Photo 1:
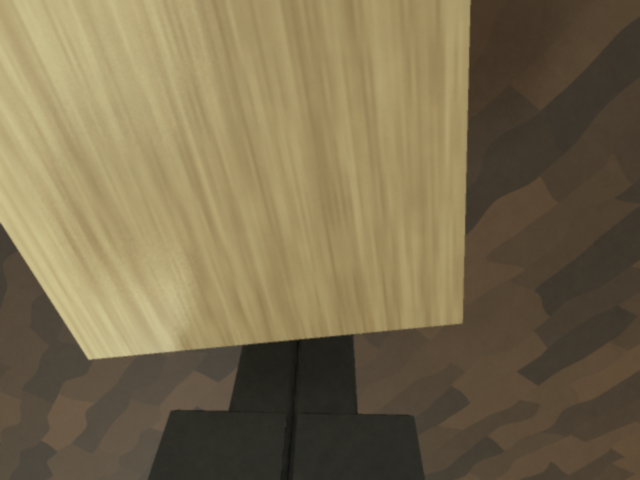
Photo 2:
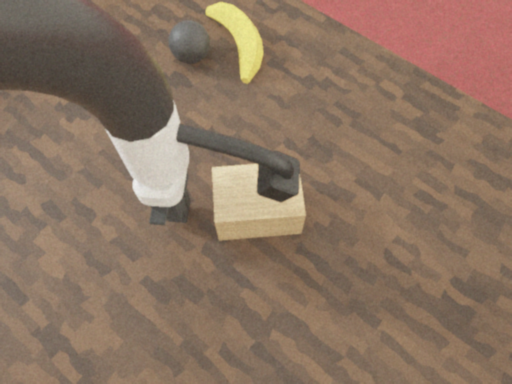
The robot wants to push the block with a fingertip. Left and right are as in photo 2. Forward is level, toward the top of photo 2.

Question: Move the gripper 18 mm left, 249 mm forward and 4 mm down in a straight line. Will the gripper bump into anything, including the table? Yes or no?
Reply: Yes
